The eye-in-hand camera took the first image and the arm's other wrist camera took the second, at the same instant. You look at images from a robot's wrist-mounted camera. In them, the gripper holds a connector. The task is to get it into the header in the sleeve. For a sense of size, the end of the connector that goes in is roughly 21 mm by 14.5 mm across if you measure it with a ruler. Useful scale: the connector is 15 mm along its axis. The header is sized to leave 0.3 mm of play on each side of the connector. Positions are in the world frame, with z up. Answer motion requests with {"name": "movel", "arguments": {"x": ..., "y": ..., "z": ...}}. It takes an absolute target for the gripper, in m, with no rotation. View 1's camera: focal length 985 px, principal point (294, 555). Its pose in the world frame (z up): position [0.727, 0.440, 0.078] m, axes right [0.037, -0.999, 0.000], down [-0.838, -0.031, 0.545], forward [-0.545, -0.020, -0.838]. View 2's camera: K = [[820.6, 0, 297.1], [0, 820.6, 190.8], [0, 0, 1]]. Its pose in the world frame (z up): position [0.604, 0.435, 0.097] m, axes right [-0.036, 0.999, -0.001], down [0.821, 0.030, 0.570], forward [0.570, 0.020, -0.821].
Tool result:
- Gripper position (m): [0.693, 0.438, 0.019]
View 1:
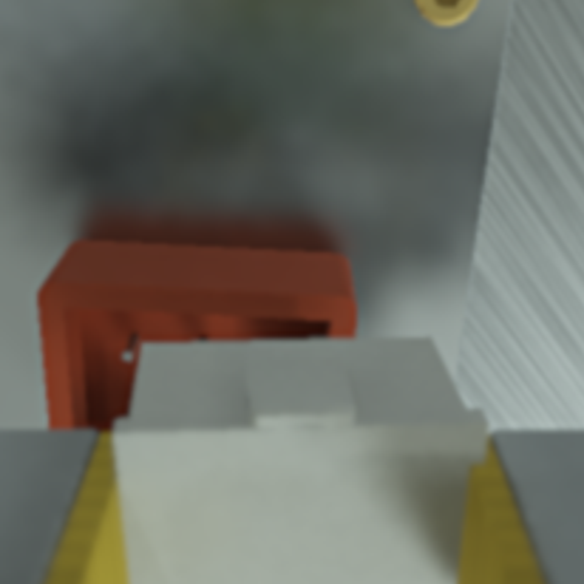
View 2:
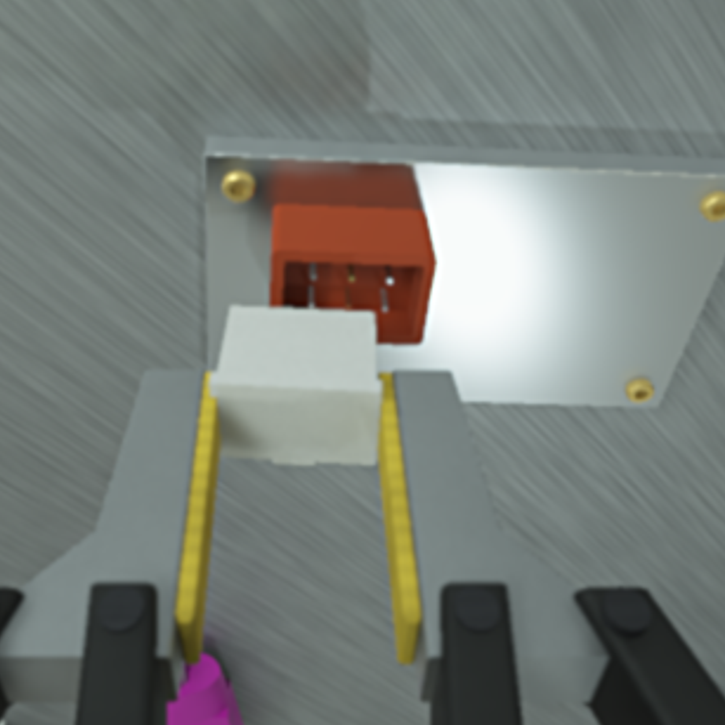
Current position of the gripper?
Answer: [0.693, 0.438, 0.019]
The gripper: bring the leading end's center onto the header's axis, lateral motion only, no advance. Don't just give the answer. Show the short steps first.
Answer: Now at [0.693, 0.438, 0.019]
Move by [-0.002, 0.008, 0.000]
x: 0.693 - 0.002 = 0.691
y: 0.438 + 0.008 = 0.446
z: 0.019 + 0.000 = 0.019
=> {"name": "movel", "arguments": {"x": 0.691, "y": 0.446, "z": 0.019}}
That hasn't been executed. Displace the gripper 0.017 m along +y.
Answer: {"name": "movel", "arguments": {"x": 0.693, "y": 0.455, "z": 0.019}}
